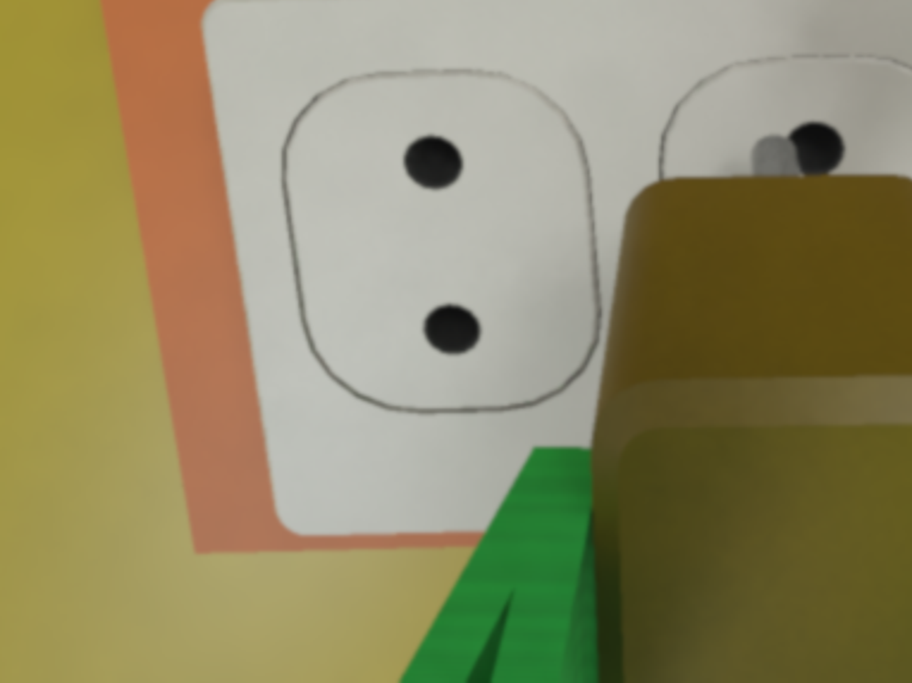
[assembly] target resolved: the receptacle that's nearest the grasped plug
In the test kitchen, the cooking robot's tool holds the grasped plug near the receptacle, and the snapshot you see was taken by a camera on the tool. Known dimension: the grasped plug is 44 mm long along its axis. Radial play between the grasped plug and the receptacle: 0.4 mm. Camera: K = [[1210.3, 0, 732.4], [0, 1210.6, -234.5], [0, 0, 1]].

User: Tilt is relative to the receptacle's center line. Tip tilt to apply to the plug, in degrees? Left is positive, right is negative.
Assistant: -2°
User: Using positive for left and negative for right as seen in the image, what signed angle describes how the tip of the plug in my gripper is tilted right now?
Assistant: 2°
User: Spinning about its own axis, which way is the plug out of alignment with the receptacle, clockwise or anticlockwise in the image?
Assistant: It's out clockwise.
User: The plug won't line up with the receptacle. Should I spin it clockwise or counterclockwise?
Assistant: Spin it 2° counterclockwise.
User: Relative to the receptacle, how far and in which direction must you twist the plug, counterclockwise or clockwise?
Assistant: Twist it 2° counterclockwise.
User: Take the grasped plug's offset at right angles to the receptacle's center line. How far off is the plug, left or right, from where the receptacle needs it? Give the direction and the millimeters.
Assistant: 4 mm left
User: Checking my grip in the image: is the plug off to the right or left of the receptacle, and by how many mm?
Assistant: Left, 4 mm
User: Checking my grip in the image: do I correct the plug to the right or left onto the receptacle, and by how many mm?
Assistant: Right, 4 mm
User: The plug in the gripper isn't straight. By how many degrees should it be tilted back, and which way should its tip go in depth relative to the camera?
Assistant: 2°, tip toward the camera
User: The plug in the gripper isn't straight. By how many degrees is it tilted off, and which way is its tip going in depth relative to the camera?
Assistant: 2°, tip away from the camera
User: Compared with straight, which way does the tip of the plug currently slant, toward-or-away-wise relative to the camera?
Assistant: Away from the camera
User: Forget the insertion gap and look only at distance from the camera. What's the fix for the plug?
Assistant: Move it away from the camera.
